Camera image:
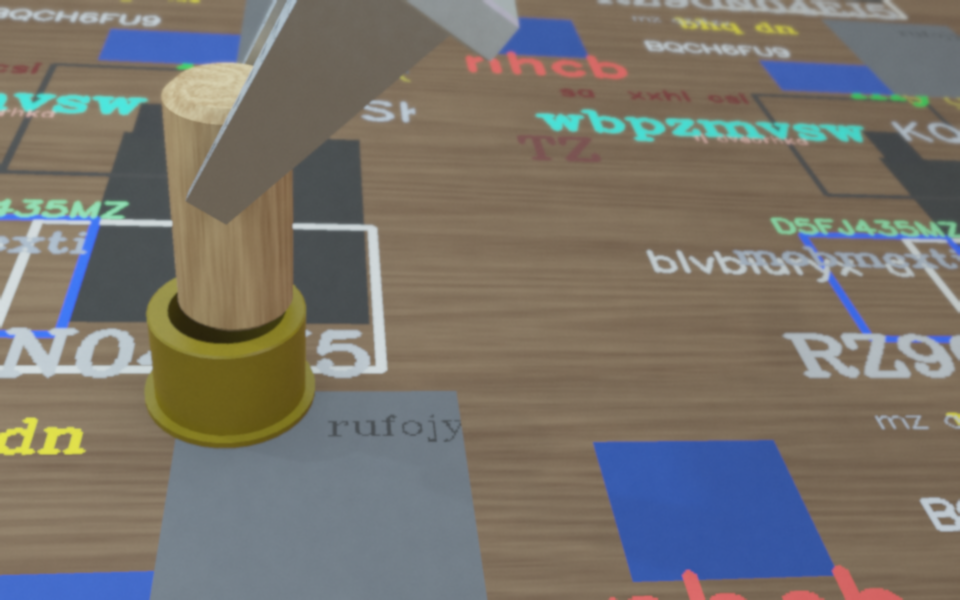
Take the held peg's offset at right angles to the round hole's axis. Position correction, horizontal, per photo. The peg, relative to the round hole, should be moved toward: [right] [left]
Left
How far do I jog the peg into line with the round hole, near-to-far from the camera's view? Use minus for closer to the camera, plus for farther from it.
-1.5 mm
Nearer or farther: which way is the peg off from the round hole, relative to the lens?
Farther
